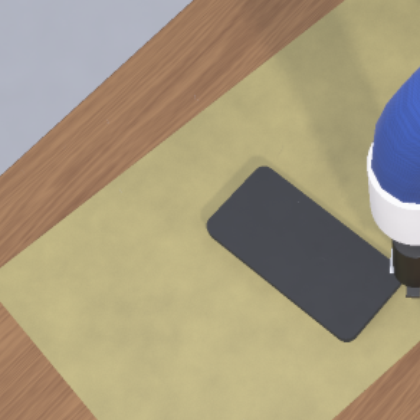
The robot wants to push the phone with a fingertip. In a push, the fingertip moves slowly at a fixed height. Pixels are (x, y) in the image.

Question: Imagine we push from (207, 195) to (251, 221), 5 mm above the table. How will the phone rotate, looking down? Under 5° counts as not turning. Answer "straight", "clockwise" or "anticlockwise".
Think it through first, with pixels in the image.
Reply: In the image, it goes mostly right.
The center of mass is at (304, 251).
The push's line passes through the center of mass.
Pushing right, through the center of mass, slides it with almost no turn.
Answer: straight
